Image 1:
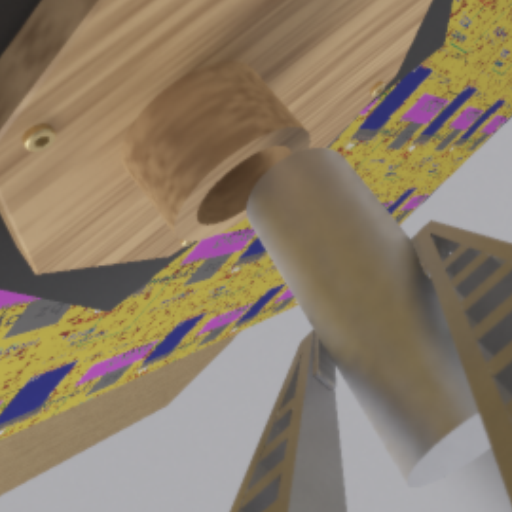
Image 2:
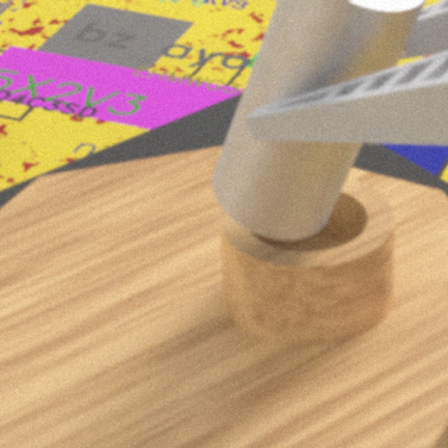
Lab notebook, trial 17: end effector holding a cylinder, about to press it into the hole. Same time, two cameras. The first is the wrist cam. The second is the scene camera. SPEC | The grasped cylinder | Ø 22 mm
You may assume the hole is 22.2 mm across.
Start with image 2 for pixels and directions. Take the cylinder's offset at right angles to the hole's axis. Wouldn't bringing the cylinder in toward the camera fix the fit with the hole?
No

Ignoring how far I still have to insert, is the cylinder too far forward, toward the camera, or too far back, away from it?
It's too far forward.

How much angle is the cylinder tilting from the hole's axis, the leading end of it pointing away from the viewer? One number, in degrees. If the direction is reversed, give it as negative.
13

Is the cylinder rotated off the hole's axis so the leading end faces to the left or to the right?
left
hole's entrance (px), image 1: (245, 186)
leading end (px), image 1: (299, 194)
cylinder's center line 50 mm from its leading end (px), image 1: (456, 417)
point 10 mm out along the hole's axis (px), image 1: (277, 225)
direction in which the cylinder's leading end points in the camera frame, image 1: [-0.48, -0.65, 0.59]
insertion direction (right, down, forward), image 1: [-0.63, -0.74, 0.25]
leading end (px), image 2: (272, 193)
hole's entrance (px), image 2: (307, 218)
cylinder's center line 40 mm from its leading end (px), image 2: (340, 27)
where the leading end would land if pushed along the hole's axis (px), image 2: (273, 229)
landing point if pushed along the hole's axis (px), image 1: (275, 165)

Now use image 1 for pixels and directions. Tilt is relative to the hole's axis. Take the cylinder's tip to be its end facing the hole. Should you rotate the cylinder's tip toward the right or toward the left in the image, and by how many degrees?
Toward the left, 5°

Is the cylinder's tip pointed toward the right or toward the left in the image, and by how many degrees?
Toward the right, 5°

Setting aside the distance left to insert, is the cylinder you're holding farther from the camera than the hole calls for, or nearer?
Farther

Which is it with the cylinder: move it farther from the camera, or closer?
Move it closer to the camera, 1 mm.
